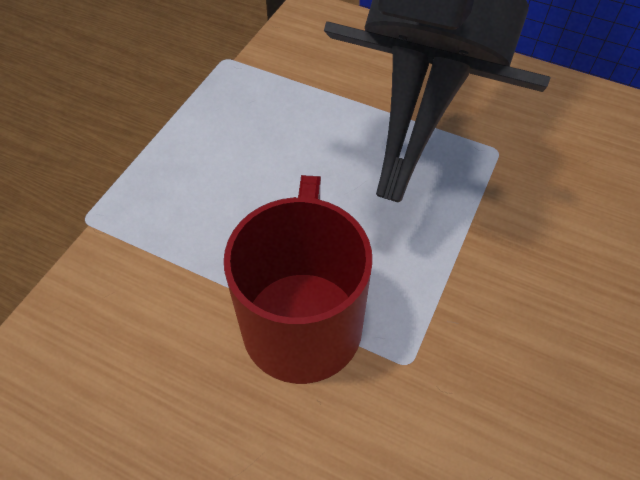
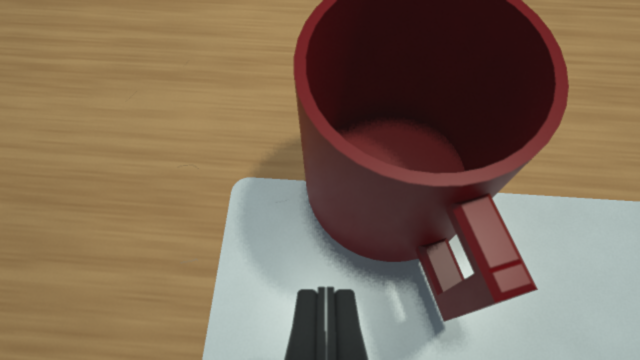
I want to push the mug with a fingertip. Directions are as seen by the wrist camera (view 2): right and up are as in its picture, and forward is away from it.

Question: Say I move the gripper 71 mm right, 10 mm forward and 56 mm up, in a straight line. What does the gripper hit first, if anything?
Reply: The mug
